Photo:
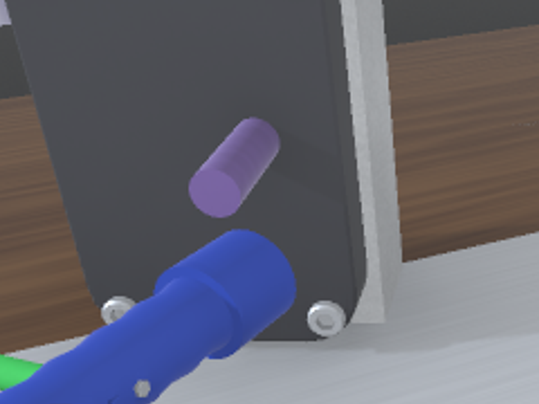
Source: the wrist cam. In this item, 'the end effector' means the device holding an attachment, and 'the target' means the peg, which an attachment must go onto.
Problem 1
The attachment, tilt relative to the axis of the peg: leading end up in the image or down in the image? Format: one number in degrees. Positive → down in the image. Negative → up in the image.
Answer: 1
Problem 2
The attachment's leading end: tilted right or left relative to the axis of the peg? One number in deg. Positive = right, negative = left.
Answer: 19
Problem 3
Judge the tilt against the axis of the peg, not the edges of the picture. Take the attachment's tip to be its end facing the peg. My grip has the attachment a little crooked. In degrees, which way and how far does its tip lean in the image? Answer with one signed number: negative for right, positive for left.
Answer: -19°
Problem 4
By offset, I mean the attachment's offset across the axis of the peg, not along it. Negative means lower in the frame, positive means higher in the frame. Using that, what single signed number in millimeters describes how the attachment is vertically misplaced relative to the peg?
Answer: -8.0 mm
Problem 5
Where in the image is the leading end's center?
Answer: (255, 273)
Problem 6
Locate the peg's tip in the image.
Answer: (214, 193)
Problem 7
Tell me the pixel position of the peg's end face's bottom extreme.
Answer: (219, 217)
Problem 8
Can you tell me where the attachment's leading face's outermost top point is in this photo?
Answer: (247, 229)
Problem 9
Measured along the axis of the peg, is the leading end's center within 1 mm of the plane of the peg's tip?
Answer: no
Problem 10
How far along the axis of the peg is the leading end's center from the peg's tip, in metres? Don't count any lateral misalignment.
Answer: 0.0081 m
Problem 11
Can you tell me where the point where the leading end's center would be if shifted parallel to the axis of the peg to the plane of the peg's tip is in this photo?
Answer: (270, 247)
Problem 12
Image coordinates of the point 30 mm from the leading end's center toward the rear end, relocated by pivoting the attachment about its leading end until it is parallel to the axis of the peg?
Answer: (180, 398)
